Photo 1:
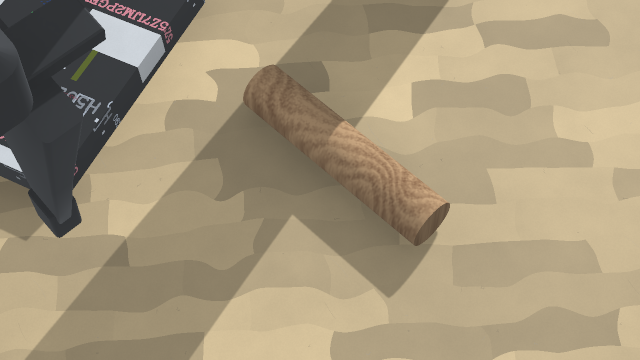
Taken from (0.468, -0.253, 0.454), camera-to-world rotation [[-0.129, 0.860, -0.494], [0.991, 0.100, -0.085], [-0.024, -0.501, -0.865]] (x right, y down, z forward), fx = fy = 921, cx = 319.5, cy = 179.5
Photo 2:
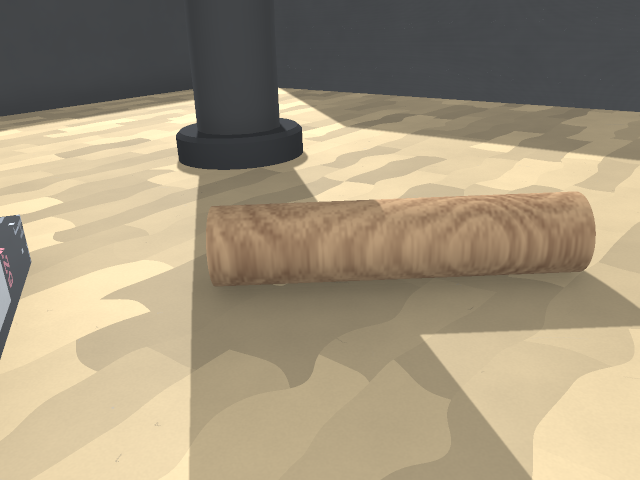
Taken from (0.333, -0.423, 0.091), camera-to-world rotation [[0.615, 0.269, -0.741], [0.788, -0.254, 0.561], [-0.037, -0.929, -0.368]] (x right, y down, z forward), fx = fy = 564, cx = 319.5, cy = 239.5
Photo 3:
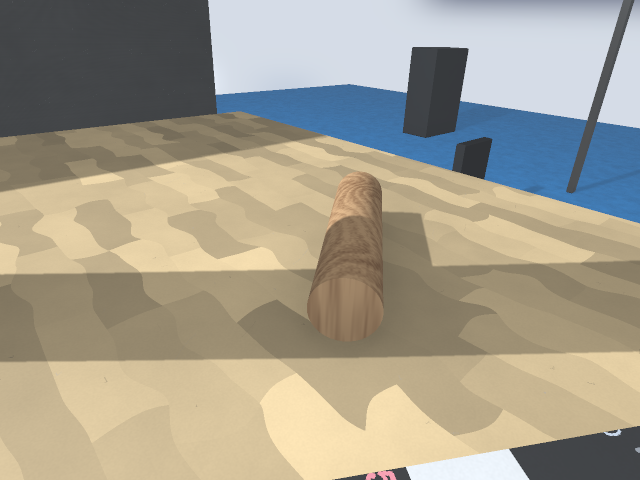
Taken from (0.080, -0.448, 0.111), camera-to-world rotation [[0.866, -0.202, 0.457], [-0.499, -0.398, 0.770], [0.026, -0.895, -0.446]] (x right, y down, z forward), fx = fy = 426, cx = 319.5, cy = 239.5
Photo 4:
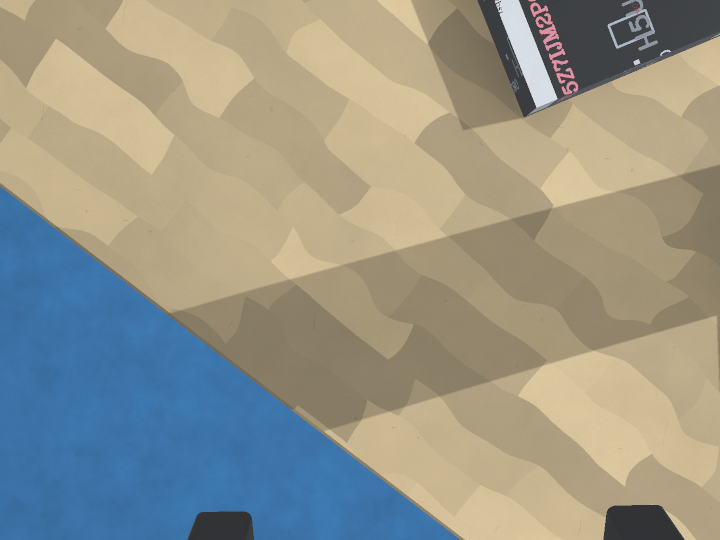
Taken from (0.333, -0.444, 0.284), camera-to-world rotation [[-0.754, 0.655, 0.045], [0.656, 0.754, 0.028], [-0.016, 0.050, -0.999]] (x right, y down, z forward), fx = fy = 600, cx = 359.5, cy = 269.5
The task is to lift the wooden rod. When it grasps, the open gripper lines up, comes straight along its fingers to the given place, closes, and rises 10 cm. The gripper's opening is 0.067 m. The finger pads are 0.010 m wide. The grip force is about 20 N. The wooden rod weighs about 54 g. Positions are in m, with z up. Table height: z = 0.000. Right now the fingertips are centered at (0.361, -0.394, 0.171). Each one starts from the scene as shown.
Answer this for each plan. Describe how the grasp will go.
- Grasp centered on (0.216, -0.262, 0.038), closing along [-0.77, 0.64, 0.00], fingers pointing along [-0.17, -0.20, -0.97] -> The fingers miss it, and close on air.
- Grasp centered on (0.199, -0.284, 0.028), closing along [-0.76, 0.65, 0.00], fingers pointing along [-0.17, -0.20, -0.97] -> It slips out of the fingers as they lift.
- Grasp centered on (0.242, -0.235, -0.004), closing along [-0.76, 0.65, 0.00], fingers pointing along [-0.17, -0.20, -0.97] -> A finger hits the table on the way in.
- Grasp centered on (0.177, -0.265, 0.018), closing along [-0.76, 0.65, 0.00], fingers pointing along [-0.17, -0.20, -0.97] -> A finger hits the wooden rod on the way in.
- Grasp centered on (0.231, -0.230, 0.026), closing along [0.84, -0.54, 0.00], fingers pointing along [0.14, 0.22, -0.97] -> It slips out of the fingers as they lift.
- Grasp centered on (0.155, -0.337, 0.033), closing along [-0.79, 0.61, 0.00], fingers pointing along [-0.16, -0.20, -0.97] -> The fingers miss it, and close on air.
